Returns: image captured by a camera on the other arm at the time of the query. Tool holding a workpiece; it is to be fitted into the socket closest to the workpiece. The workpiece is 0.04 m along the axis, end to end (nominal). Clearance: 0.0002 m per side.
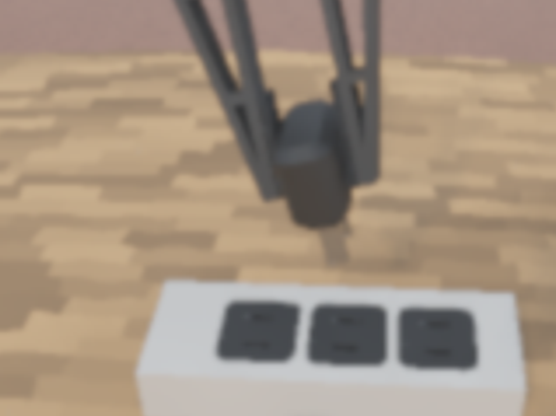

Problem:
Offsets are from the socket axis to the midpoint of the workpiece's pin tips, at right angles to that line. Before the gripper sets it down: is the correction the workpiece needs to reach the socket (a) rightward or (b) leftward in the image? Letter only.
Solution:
a

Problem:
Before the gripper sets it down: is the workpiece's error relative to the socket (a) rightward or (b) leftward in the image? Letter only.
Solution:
b

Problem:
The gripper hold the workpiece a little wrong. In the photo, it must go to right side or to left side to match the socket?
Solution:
Right side

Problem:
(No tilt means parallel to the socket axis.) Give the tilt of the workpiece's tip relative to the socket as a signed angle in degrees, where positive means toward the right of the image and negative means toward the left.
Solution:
+14°

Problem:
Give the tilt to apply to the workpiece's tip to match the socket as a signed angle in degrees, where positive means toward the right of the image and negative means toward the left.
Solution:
-14°

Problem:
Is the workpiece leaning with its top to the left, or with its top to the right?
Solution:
Top to the left
